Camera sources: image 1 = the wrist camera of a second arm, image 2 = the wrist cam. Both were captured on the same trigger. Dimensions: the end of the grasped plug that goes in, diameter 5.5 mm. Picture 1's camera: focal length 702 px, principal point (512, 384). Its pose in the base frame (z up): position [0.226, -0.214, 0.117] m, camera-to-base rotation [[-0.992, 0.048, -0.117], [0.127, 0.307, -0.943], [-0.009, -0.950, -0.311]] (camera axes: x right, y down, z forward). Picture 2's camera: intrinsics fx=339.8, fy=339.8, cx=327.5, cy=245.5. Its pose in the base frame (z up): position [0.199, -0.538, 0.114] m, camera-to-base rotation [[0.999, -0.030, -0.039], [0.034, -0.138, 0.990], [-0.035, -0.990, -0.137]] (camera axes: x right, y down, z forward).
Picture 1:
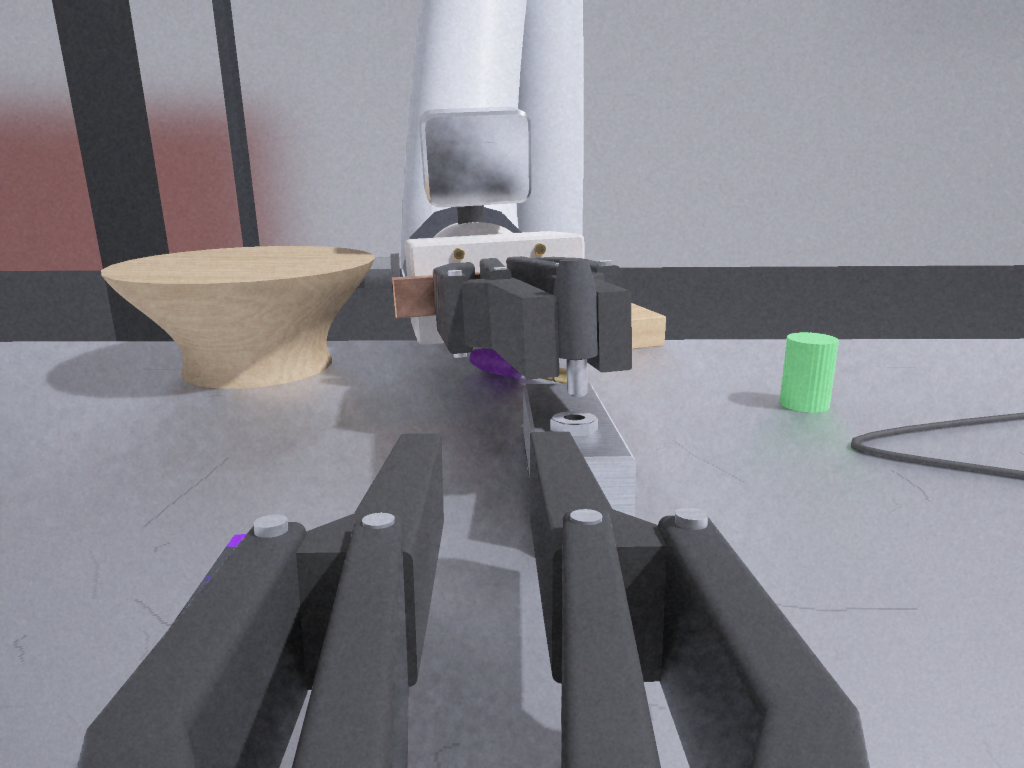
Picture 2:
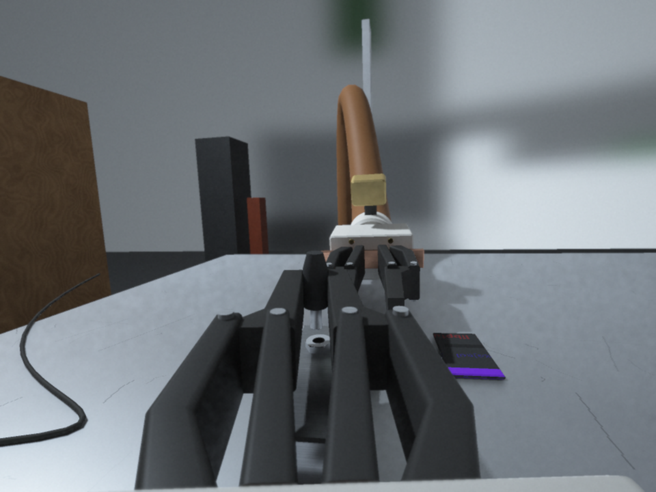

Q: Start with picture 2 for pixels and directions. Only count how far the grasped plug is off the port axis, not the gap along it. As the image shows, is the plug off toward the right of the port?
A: No

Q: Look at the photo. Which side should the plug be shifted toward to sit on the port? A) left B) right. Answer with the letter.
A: B

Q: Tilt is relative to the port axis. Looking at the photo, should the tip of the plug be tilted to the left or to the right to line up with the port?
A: To the right.

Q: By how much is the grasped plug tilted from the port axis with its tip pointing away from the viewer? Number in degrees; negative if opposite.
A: 0
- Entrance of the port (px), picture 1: (574, 417)
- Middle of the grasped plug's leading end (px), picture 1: (577, 395)
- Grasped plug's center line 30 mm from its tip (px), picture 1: (574, 283)
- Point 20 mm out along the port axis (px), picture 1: (575, 344)
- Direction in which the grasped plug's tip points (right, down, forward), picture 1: [0.05, 0.97, 0.24]
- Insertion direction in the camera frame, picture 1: [0.01, 0.97, 0.23]
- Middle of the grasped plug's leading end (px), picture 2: (316, 328)
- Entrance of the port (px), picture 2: (318, 340)
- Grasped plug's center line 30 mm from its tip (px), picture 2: (315, 265)
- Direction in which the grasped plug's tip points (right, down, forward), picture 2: [0.01, 0.98, 0.21]
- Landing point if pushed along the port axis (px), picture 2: (316, 340)
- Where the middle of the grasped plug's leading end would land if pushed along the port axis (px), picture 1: (577, 417)

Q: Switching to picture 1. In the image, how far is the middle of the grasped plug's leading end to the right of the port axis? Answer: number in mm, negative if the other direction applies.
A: 0.8
